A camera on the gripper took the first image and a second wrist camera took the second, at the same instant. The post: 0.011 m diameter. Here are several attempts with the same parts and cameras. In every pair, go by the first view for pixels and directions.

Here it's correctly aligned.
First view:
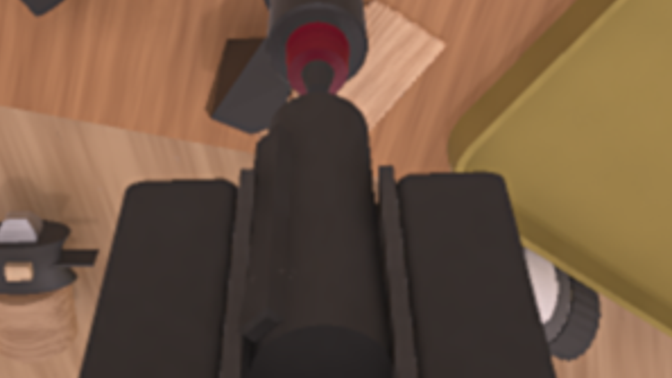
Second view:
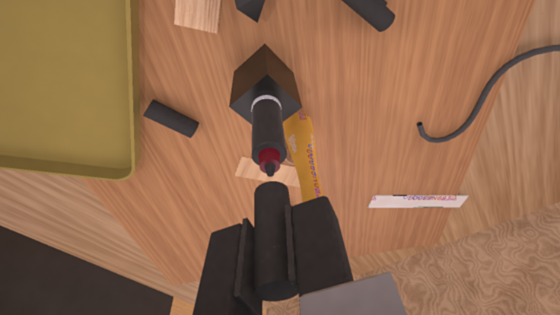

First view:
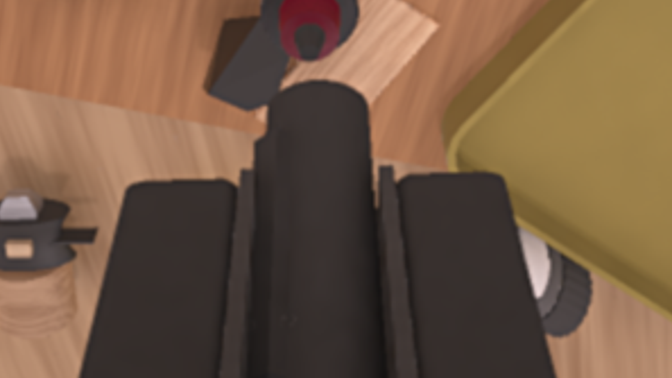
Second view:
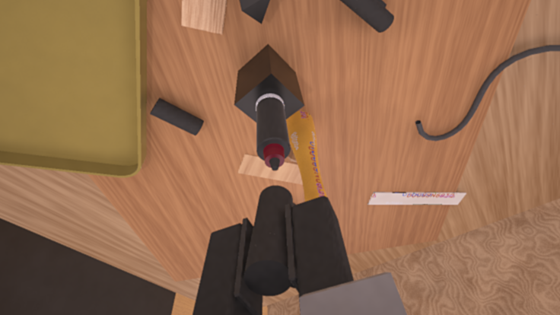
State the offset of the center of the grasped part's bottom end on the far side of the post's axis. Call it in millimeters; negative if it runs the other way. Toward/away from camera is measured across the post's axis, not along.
-1.2
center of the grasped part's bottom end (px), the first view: (317, 110)

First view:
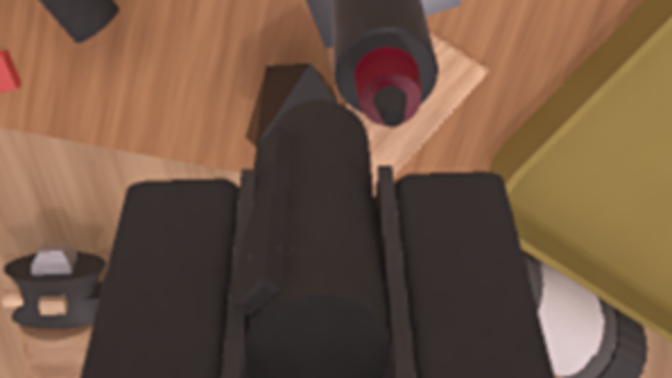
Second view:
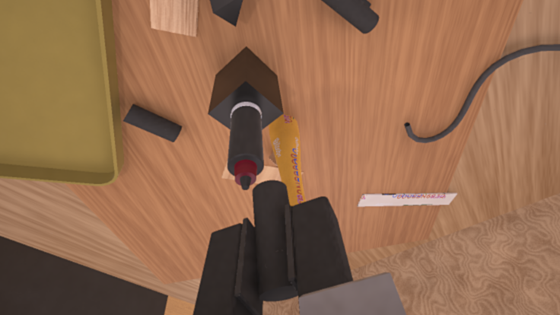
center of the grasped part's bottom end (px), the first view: (319, 144)

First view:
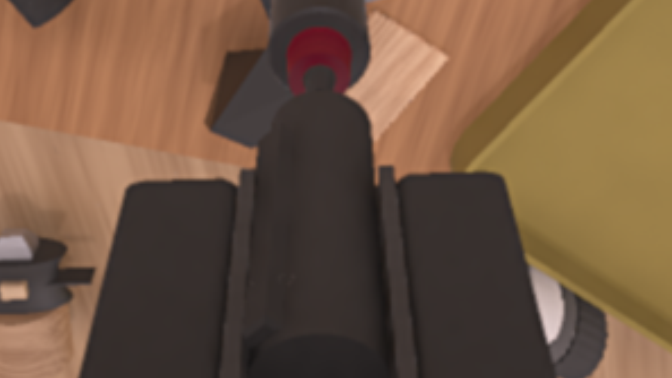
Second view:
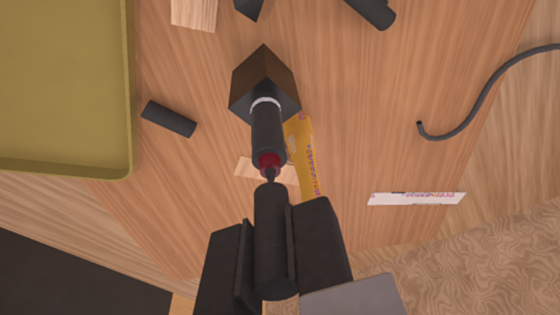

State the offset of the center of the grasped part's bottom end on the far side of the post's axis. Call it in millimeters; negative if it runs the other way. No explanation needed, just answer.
0.5
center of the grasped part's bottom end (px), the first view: (321, 129)
